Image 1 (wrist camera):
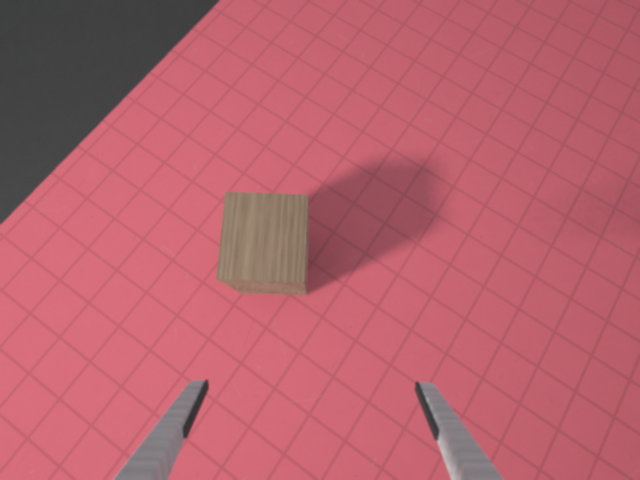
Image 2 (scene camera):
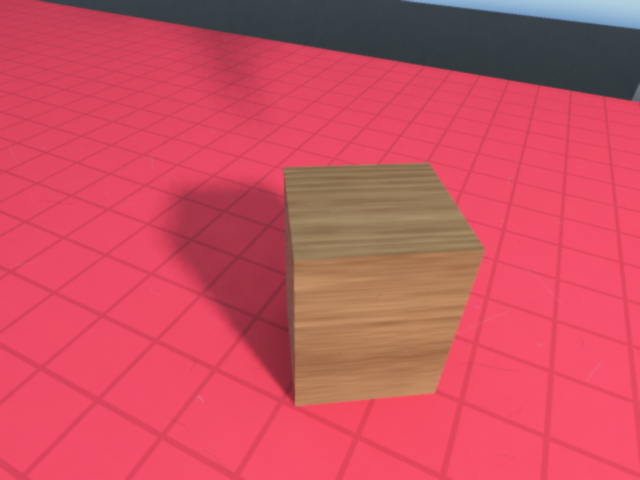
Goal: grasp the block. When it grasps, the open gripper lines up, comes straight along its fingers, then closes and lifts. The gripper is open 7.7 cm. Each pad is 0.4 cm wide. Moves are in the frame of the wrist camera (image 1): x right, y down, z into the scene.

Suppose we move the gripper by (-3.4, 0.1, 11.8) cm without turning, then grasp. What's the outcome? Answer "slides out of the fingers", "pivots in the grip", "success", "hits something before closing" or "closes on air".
closes on air

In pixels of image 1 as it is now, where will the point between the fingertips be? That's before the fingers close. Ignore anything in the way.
(267, 317)
